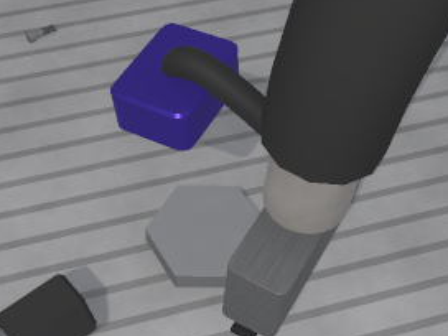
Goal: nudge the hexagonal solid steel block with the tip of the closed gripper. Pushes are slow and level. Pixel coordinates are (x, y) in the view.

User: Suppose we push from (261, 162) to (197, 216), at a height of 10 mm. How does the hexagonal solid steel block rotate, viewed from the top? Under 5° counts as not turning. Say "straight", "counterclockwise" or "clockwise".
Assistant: counterclockwise
